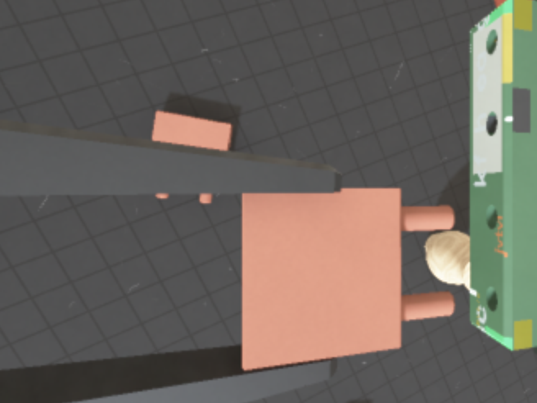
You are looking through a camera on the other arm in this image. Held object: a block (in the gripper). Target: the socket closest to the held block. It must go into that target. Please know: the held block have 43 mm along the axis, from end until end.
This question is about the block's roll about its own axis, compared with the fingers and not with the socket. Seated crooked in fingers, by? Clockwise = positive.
-10.0°
